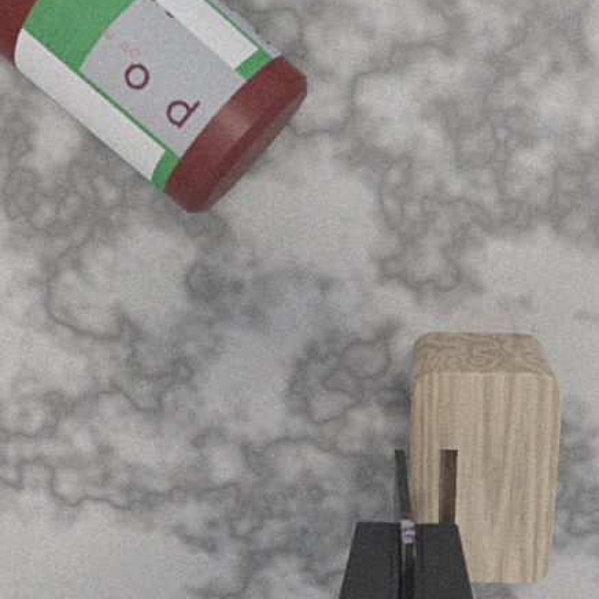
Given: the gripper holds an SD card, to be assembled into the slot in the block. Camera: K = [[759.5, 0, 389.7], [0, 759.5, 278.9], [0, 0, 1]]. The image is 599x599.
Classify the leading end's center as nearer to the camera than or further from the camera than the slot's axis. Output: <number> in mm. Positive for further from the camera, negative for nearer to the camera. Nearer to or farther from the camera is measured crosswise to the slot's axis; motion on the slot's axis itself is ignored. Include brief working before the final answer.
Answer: Leading end at (398, 500), slot at (447, 503)
Gap along the axis ≈ 2.7 mm
Pushed straight in, it lands at (398, 493)
Its miss has a component of 10.6 px nearer to the camera
Scale that way ≈ 4.13 px/mm
Offset = 10.6 / 4.13 = 2.6 mm
=> -2.6
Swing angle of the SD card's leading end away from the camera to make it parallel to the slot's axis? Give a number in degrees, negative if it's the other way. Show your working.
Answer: If it were straight, the SD card would be seen about 31° from end-on
It's seen about 32° from end-on
Its tail end leans 32 - 31 = 1° further from the camera, so its leading end points nearer to the camera
=> 1
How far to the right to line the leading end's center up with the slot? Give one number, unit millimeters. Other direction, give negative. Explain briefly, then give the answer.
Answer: Leading end at (398, 500), slot at (447, 503)
Gap along the axis ≈ 2.7 mm
Pushed straight in, it lands at (398, 493)
Its miss has a component of 48.1 px to the left
Scale that way ≈ 4.64 px/mm
Offset = 48.1 / 4.64 = 10.4 mm
=> 10.4
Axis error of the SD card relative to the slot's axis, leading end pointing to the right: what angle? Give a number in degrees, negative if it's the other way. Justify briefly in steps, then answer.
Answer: Leading end at (398, 500)
30 mm back along its center line: (407, 594)
If it were straight, that would be at (395, 593)
The difference has a component of 12.4 px to the right
At about 5.74 px/mm, that's 12.4 / 5.74 = 2.2 mm
Its tail end leans asin(2.2 / 30) = 4° that way, so its leading end points to the left
=> -4
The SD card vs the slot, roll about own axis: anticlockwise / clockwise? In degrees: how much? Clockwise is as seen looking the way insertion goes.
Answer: 0 deg
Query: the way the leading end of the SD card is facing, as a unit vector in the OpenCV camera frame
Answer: [-0.04, -0.27, 0.96]
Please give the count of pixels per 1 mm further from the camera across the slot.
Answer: 4.1
